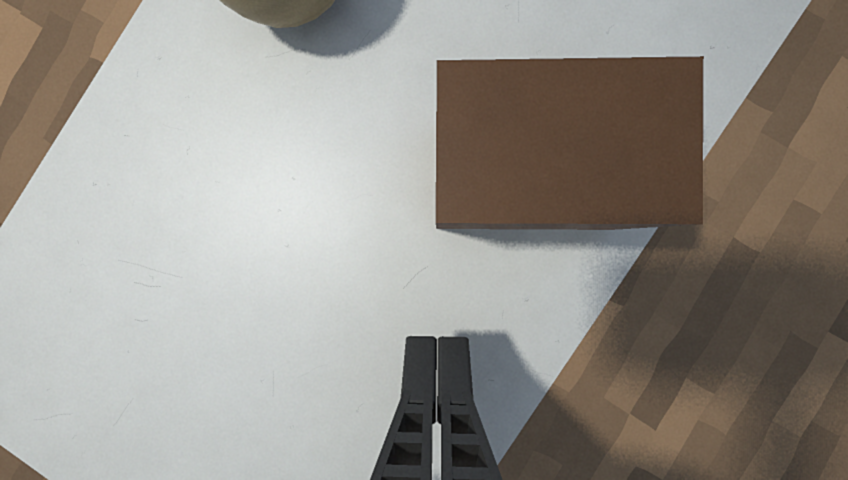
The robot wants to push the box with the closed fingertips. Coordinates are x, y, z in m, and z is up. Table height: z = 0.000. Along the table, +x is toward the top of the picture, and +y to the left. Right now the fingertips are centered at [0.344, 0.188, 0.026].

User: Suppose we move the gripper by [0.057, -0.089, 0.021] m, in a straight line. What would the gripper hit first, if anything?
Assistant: The box

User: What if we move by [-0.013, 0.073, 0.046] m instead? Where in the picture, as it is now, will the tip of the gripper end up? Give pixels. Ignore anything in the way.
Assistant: [78, 479]

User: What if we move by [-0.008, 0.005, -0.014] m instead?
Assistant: [422, 359]
